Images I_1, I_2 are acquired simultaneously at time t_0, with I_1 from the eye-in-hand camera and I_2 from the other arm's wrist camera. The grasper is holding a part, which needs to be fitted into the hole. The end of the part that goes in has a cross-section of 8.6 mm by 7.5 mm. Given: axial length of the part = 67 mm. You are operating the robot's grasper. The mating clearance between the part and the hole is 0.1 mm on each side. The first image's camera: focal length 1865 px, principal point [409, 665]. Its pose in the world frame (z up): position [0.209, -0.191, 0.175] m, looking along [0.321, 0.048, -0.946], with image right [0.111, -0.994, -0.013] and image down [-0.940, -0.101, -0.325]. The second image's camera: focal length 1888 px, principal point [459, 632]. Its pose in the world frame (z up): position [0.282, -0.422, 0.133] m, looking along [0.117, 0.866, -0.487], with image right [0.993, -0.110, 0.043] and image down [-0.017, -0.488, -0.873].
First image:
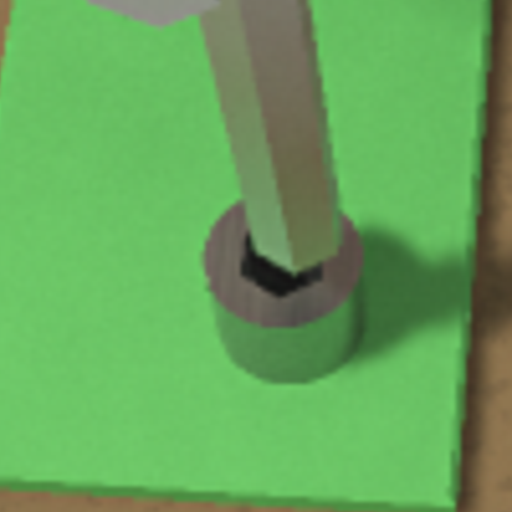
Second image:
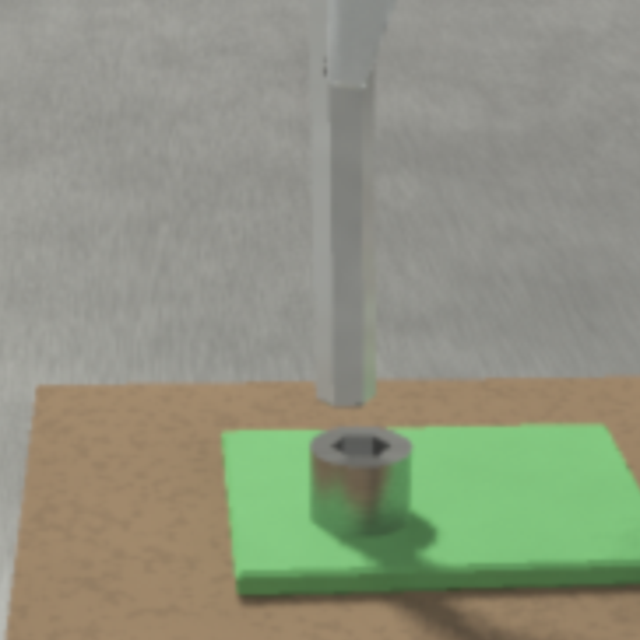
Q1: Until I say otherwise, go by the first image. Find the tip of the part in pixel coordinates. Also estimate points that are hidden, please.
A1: [299, 234]
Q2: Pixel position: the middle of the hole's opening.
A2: [283, 257]
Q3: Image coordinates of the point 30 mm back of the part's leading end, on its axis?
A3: [257, 21]
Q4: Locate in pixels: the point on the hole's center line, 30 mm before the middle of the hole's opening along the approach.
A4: [253, 55]
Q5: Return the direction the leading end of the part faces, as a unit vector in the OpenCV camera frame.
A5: [0.05, 0.31, 0.95]
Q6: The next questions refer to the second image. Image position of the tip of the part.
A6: [345, 399]
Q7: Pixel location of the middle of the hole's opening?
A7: [361, 445]
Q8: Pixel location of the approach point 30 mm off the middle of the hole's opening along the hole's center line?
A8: [364, 248]
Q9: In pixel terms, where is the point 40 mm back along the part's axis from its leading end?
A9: [343, 118]
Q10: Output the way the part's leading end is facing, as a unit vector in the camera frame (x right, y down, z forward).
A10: [-0.02, 0.89, 0.46]
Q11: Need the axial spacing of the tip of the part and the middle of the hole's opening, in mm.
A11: 8.4 mm
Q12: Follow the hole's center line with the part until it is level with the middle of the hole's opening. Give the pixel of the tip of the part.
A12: [345, 452]
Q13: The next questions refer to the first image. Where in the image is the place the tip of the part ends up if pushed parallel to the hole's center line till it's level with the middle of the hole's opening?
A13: [305, 282]
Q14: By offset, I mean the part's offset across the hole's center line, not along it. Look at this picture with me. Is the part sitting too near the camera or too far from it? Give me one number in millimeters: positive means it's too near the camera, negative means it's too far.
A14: +3.0 mm
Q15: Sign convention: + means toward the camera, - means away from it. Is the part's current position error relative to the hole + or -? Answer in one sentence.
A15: The error is +.
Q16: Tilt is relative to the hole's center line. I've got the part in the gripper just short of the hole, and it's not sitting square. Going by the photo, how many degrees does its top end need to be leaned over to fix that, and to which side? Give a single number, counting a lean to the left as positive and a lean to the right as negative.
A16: -2.1°
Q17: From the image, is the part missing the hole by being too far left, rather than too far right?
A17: No
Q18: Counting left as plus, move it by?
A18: 1.8 mm
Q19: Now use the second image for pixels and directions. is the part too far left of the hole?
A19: yes
